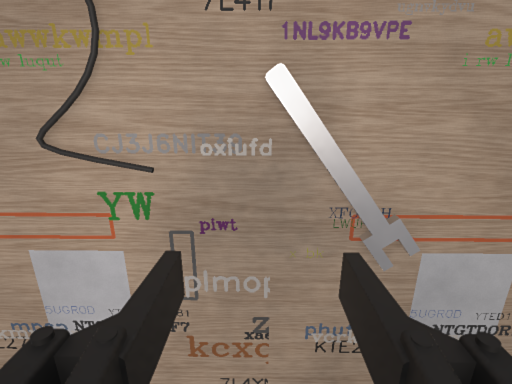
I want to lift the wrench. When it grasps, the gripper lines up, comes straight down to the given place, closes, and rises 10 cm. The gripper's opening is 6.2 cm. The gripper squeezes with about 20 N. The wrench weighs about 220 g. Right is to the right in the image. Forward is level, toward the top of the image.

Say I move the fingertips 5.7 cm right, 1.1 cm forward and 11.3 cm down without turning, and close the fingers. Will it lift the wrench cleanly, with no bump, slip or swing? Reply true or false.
true
